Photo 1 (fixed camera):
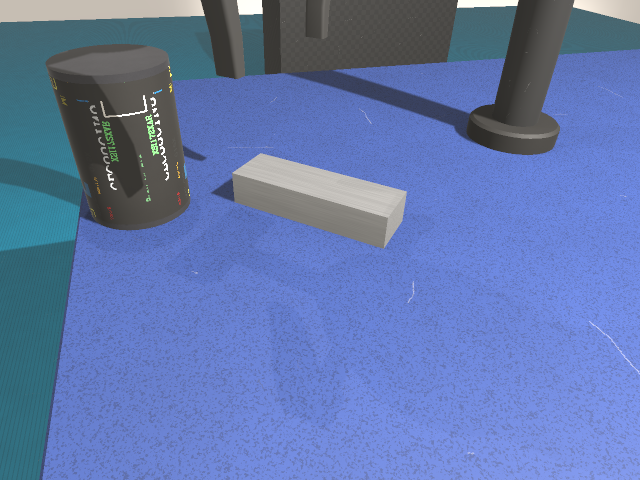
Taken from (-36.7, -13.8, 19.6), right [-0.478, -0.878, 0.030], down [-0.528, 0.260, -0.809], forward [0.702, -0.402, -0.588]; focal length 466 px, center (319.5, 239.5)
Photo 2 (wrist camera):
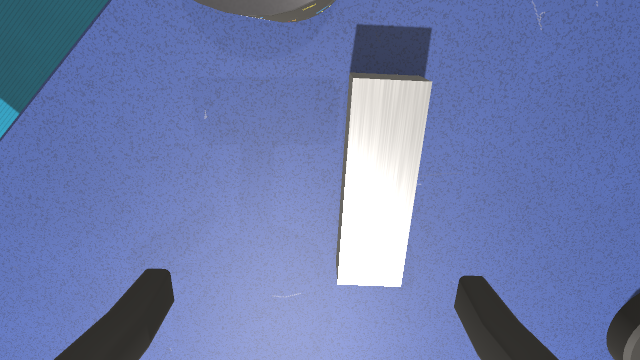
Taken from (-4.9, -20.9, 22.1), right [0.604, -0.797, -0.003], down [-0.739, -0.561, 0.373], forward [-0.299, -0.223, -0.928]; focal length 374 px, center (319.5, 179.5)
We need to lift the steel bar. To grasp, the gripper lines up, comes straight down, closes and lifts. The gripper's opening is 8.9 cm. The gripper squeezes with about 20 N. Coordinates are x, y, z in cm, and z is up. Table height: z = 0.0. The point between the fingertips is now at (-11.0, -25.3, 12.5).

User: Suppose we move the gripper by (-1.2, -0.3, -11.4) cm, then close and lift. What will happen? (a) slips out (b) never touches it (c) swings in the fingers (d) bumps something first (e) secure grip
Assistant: d

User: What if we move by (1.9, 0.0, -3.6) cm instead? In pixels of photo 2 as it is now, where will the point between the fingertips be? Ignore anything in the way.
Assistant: (345, 199)

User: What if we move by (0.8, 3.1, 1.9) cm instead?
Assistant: (232, 255)

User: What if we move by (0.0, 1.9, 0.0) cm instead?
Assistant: (264, 258)

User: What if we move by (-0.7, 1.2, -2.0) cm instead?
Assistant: (277, 252)
